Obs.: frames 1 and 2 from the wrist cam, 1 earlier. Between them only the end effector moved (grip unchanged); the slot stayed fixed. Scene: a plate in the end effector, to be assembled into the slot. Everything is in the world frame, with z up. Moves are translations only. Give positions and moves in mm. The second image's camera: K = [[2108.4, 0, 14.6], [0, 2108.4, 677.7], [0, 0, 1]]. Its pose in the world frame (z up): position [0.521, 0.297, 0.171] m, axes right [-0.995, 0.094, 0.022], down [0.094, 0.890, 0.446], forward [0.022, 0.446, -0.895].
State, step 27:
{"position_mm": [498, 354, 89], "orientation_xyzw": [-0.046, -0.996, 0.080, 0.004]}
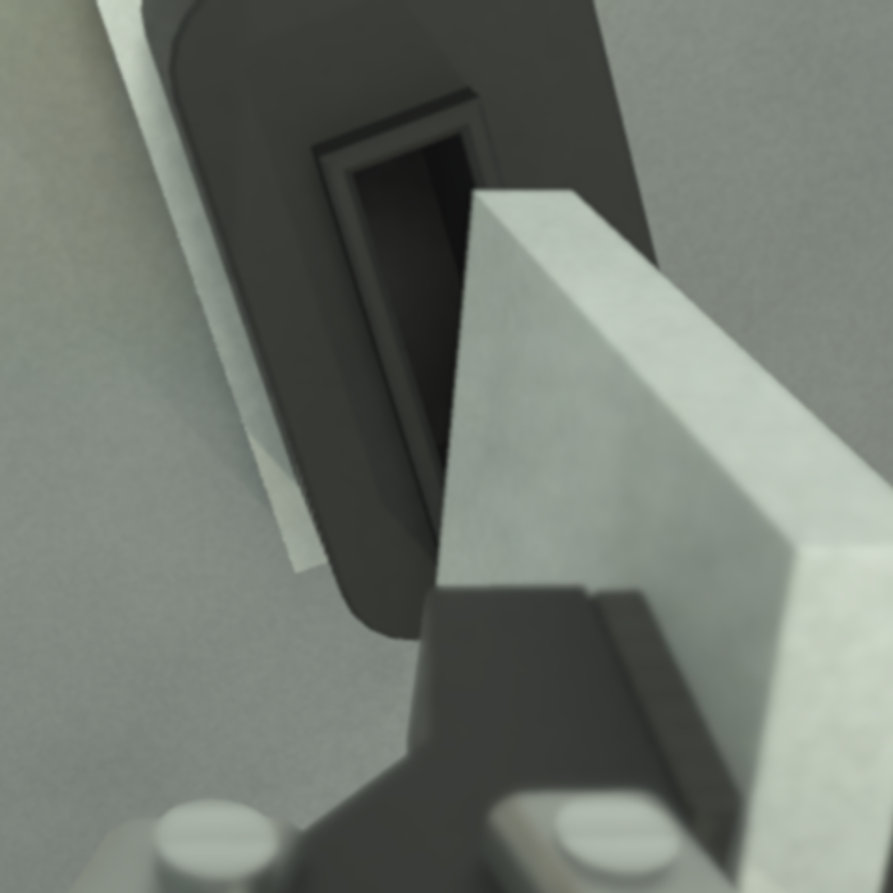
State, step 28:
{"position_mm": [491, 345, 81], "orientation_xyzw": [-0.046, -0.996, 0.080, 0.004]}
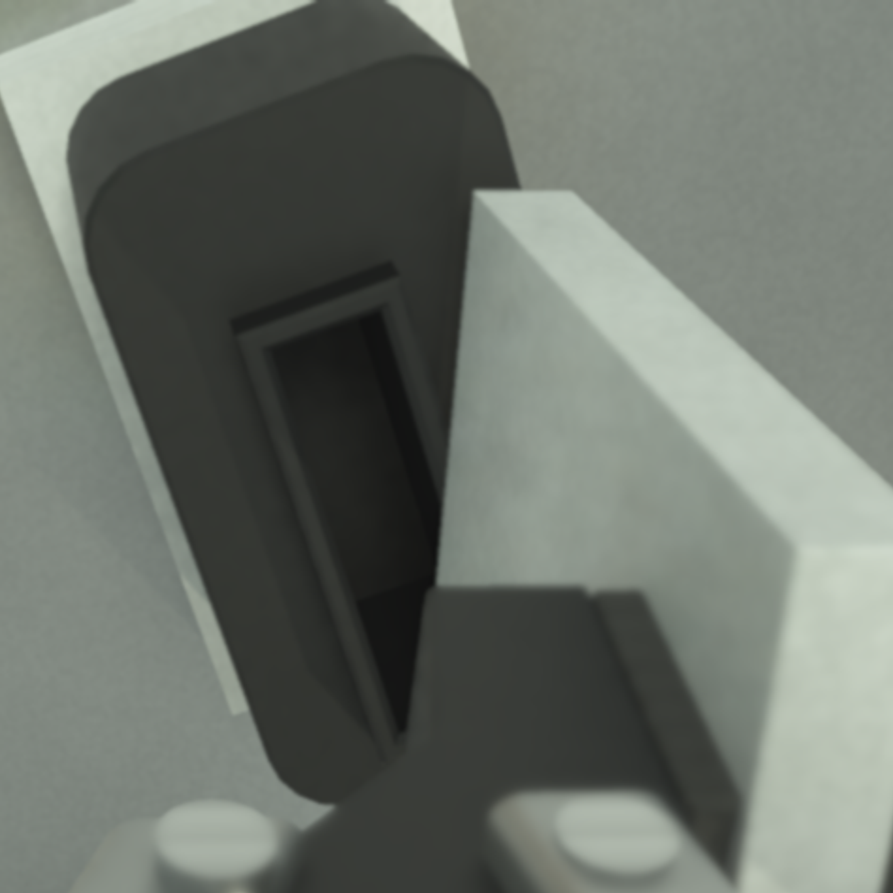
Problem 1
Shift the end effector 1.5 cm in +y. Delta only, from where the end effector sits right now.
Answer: [0, 15, 0]

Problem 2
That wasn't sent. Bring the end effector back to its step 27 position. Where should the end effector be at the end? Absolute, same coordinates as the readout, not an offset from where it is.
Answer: [498, 354, 89]
